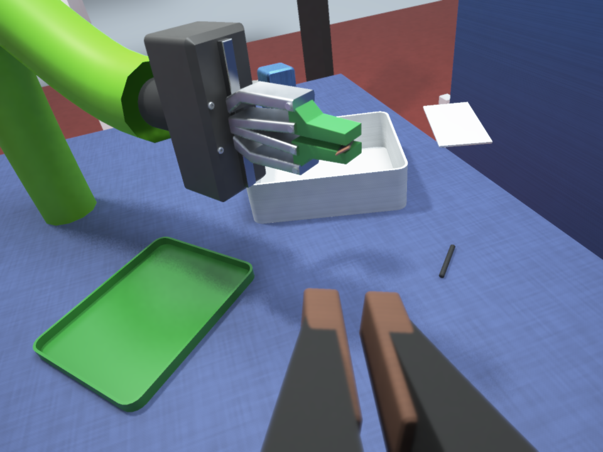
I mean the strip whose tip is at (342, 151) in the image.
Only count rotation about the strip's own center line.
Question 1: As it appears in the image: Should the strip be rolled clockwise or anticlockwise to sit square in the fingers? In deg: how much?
Clockwise, 31 degrees
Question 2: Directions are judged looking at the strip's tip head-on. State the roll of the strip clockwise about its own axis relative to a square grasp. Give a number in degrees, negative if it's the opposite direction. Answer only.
-31
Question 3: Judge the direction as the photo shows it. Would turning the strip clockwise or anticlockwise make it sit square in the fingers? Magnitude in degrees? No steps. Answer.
Clockwise, 31 degrees
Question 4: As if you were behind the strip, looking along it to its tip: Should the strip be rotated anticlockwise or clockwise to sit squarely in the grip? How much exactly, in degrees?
Anticlockwise, 31 degrees
